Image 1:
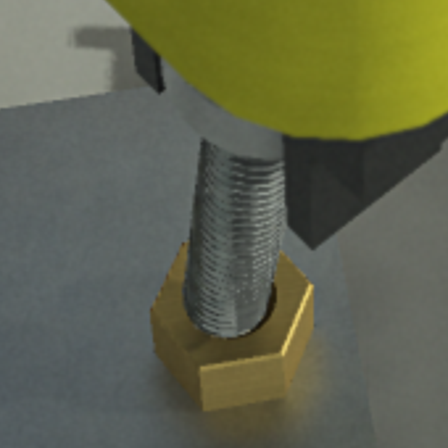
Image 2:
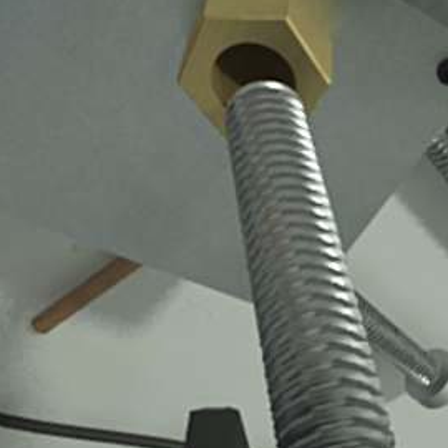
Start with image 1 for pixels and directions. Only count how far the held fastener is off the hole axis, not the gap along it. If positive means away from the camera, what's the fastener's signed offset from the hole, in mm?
-2.7 mm

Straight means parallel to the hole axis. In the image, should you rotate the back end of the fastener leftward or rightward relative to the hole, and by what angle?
Leftward, 5.6°

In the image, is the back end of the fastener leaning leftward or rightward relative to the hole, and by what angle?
Rightward, 5.6°

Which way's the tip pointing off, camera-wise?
Away from the camera.

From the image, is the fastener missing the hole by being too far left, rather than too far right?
Yes

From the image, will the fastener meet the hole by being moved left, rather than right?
No
